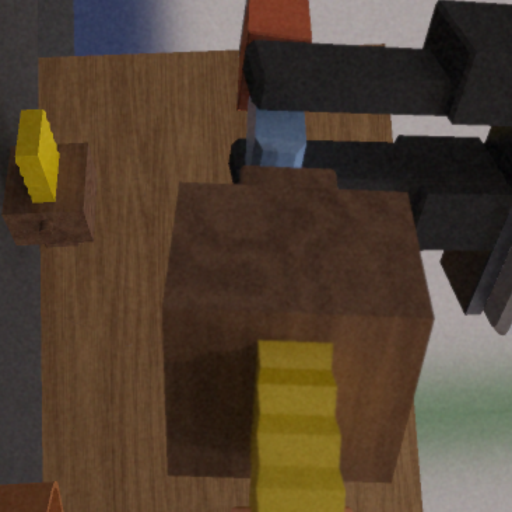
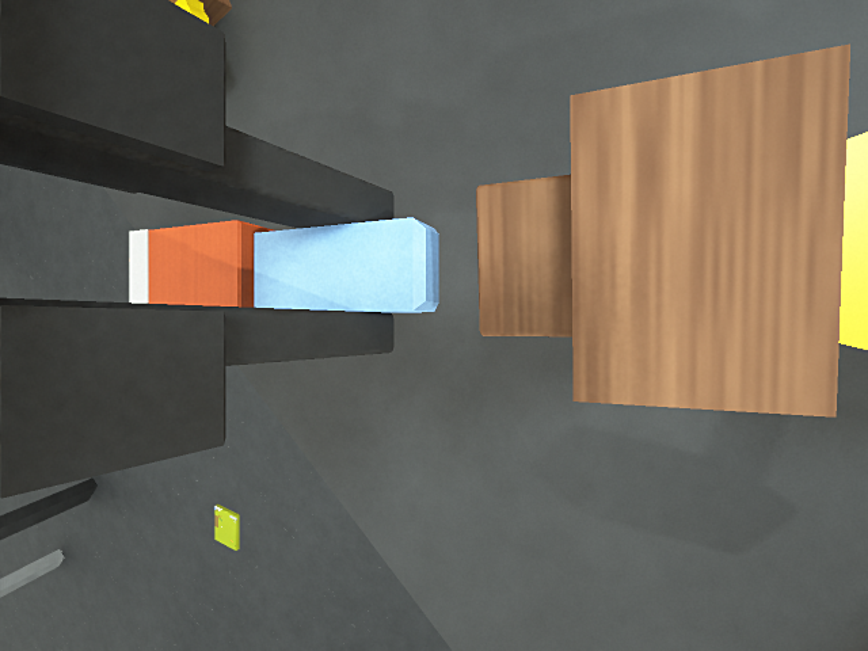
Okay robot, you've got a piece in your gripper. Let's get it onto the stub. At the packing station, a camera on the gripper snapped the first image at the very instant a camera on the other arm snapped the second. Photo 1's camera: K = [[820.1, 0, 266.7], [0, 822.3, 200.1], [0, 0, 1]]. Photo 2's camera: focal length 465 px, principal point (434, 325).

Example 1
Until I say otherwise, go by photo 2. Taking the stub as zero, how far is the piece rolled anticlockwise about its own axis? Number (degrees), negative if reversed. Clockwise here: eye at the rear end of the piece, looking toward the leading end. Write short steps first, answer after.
Across its leading end, its midline runs from (490, 193) to (493, 331)
Matched to the stub, that would run from (491, 194) to (491, 331)
So it's rolled about 5° anticlockwise
So: +5

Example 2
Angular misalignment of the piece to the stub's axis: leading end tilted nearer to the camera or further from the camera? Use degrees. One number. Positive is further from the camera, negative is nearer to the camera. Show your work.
If it were straight, the piece would be seen about 75° from end-on
It's seen about 75° from end-on
Its rear end leans 75 - 75 = 0°
So: 0

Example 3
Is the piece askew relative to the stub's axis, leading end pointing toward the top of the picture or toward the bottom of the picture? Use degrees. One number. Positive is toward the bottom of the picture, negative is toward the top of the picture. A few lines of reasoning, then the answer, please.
Leading end at (491, 263)
50 mm back along its center line: (799, 247)
If it were straight, that would be at (799, 247)
The difference has a component of 0.0 px toward the top of the picture
At about 6.41 px/mm, that's 0.0 / 6.41 = 0.0 mm
Its rear end leans asin(0.0 / 50) = 0° that way
So: 0

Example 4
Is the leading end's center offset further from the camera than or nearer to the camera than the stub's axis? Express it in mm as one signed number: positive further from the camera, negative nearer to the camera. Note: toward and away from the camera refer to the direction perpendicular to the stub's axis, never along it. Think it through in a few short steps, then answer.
Photo 2: leading end at (491, 263), stub at (432, 266)
Photo 1: leading end at (283, 218), stub at (274, 179)
Let g be the gap along the axis, d the offset away from photo 2's camera, and s the offset downward in photo 2
s ≈ -0.1 mm
In photo 2 it looks 11.8 mm out along the axis: 0.92 g + 0.38 d = 11.8
In photo 1 it looks 1.9 mm across the axis (right is positive): -1.0 d + 0.03 s = 1.9
Solving: g = 13.6 mm, d = -1.9 mm
So: -1.9
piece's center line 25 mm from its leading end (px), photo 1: (286, 302)
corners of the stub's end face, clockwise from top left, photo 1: (263, 150), (296, 154), (285, 206), (253, 203)
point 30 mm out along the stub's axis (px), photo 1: (275, 270)
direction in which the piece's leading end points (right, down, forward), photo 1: [0.00, -0.62, 0.78]
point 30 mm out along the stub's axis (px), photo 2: (578, 259)
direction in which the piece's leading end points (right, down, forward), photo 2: [-0.92, 0.00, 0.38]
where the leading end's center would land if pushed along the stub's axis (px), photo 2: (429, 266)
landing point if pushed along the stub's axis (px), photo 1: (282, 179)
